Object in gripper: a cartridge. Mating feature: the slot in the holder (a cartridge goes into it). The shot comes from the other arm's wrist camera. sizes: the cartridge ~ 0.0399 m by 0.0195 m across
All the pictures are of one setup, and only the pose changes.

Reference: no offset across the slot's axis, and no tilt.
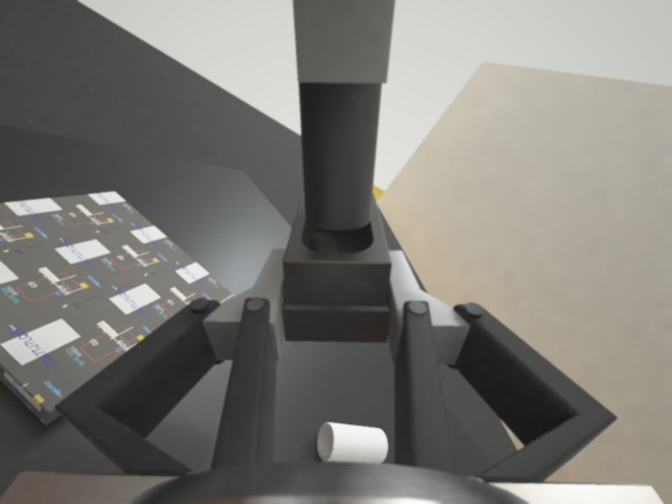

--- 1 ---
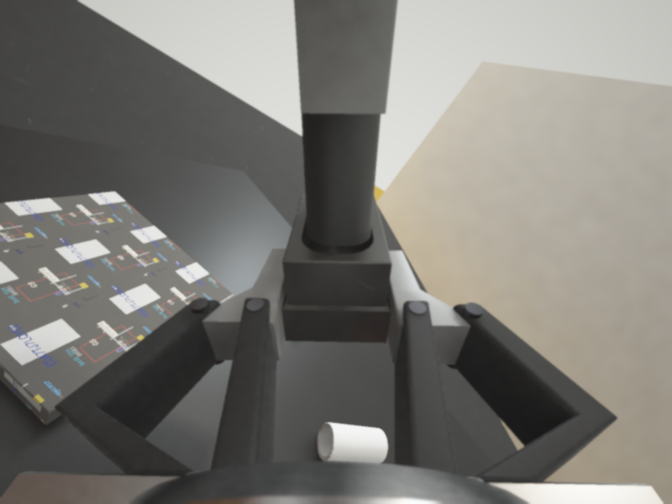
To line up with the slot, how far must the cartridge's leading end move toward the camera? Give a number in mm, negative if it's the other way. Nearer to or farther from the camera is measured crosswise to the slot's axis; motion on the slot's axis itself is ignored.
-0.2

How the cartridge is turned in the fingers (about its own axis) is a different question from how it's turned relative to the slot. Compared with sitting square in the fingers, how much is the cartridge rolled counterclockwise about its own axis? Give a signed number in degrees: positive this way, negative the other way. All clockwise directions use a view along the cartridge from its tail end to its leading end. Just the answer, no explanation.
0

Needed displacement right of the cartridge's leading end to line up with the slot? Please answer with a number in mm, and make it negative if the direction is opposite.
-0.4

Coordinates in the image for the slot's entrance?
[337, 219]

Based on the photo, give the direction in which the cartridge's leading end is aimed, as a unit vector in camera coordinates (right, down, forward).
[-0.01, 0.83, 0.55]

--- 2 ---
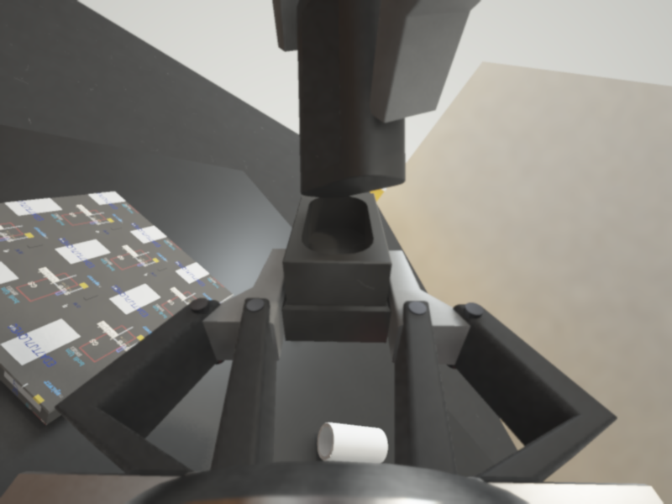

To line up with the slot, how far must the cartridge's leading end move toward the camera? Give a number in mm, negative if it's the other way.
-1.2

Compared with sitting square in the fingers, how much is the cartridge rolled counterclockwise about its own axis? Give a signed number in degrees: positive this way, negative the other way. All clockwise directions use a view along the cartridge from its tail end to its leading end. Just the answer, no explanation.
-4

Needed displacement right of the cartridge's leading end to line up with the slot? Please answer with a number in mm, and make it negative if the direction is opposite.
-3.0

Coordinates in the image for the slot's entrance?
[337, 219]

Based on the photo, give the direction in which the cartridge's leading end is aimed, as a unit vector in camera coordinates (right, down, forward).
[0.02, 1.00, 0.04]

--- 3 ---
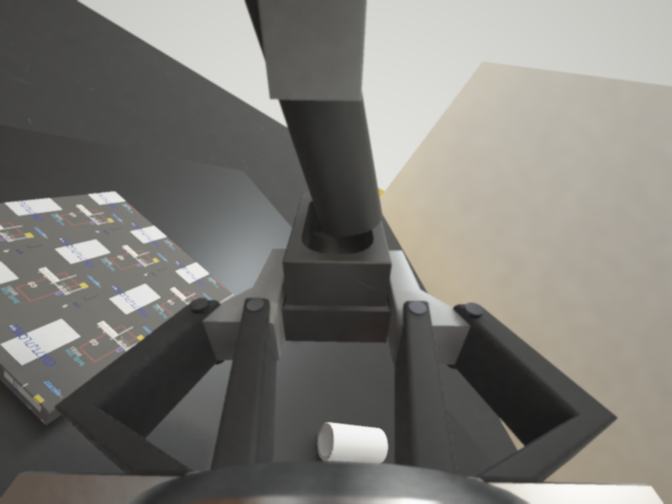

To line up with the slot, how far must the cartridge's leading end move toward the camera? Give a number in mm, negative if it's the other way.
3.9

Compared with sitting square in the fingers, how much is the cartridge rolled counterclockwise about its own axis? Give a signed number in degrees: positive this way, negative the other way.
-1

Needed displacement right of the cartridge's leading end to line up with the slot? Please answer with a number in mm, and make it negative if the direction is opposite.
-4.3

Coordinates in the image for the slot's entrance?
[337, 219]

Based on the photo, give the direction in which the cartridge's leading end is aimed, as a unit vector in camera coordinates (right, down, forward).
[0.24, 0.73, 0.64]

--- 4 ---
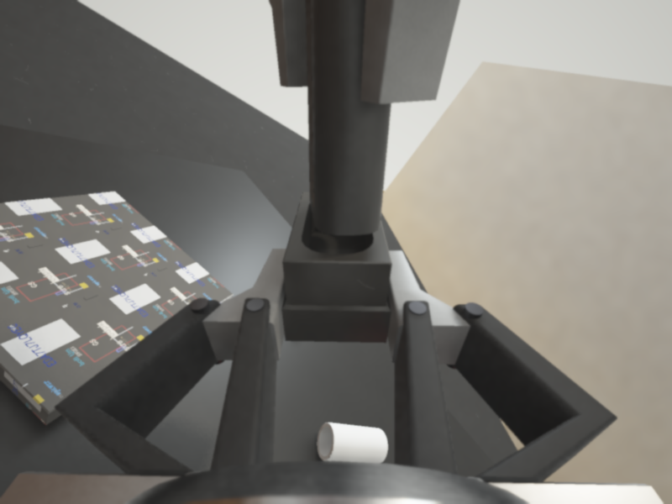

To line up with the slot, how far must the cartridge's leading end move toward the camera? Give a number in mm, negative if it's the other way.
-1.1

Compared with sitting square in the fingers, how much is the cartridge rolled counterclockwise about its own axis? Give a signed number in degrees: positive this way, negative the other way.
-23

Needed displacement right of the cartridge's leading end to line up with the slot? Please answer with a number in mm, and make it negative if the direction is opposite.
-1.1

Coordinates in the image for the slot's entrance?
[337, 219]

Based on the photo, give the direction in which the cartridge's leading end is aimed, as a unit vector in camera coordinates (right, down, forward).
[-0.02, 0.90, 0.44]

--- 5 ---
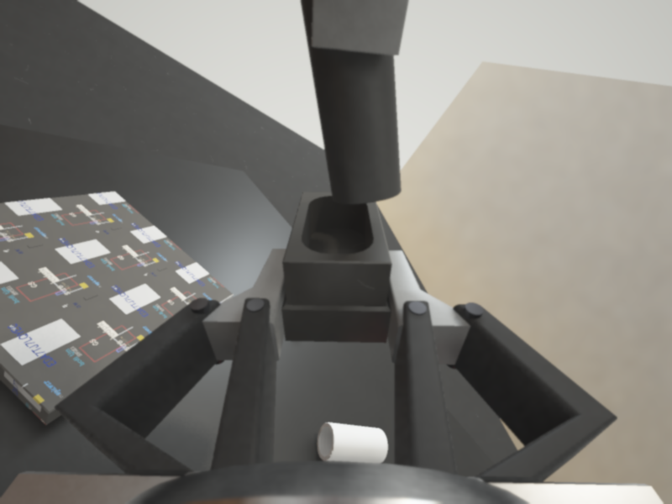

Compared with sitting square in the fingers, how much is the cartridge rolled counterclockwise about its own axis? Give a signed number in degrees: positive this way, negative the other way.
1

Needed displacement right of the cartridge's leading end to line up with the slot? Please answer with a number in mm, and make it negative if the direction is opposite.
-8.0

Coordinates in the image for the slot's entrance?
[337, 219]

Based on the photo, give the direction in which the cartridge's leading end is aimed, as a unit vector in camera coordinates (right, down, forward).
[0.15, 0.89, 0.43]

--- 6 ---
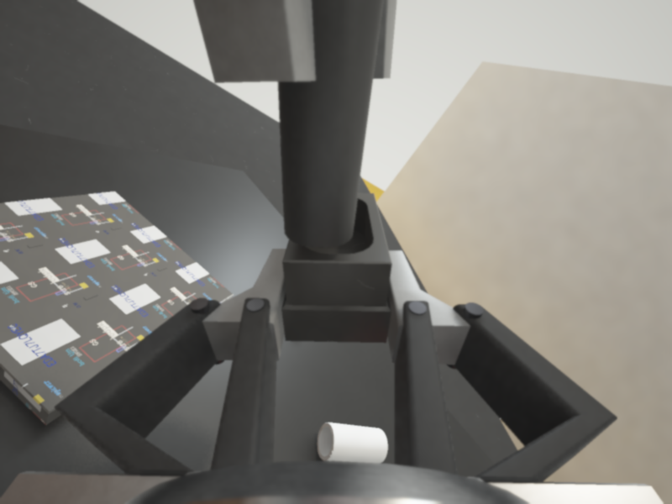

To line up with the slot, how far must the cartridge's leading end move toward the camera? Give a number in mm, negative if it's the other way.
-5.8

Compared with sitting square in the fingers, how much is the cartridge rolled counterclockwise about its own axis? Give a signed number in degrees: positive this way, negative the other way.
27

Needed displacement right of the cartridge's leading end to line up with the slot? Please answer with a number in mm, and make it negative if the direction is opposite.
6.1

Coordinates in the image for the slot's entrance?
[337, 219]

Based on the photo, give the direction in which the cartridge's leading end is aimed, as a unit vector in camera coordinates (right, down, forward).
[-0.07, 0.78, 0.62]

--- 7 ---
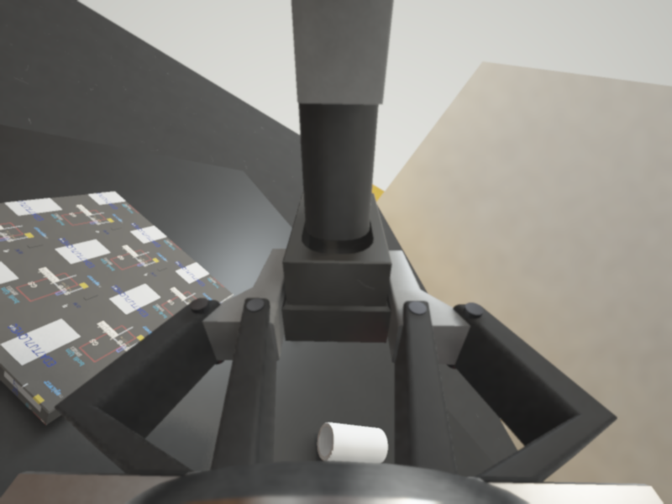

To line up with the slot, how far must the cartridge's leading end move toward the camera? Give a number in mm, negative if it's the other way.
0.4

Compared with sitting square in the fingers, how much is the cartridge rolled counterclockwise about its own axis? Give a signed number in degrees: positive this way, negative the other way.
0

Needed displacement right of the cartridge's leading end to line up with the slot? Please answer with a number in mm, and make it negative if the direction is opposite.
0.1

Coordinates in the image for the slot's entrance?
[337, 219]

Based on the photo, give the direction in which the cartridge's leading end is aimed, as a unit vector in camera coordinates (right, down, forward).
[0.00, 0.84, 0.55]
